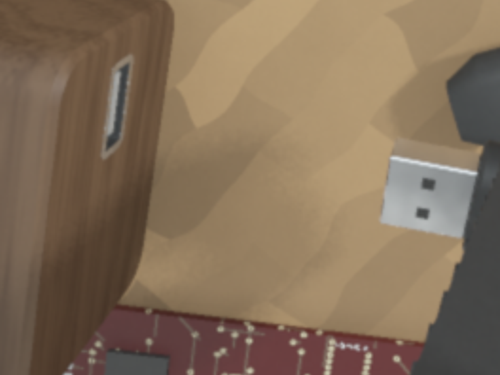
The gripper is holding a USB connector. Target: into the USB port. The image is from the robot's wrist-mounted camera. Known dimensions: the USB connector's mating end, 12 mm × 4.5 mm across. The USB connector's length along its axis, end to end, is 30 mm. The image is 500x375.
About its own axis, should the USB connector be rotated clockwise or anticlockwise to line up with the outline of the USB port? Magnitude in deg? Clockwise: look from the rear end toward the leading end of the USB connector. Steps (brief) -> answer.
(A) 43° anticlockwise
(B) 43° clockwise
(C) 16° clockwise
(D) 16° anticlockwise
Across its leading end, its midline runs from (382, 212) to (393, 146)
Matched to the USB port, that would run from (379, 219) to (395, 140)
So it's rolled about 16° anticlockwise
Answer: C

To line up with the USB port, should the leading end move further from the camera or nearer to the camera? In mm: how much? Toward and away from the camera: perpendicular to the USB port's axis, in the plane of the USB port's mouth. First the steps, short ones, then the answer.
Leading end at (387, 180), USB port at (117, 106)
Gap along the axis ≈ 40.5 mm
Pushed straight in, it lands at (83, 127)
Its miss has a component of 26.4 px nearer to the camera
Scale that way ≈ 2.68 px/mm
Offset = 26.4 / 2.68 = 9.9 mm
Answer: 9.9 mm further

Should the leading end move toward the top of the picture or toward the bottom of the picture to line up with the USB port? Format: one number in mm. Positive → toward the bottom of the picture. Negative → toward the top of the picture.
-3.6

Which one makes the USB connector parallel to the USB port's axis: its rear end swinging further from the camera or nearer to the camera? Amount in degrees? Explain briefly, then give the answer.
If it were straight, the USB connector would be seen about 89° from end-on
It's seen about 86° from end-on
Its rear end leans 89 - 86 = 3° nearer to the camera, so its leading end points further from the camera
Answer: 3° further

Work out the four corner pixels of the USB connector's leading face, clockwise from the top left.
(396, 136), (385, 201), (378, 223), (389, 156)

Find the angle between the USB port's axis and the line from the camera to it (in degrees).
71

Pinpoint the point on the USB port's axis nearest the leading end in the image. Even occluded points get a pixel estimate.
(394, 155)
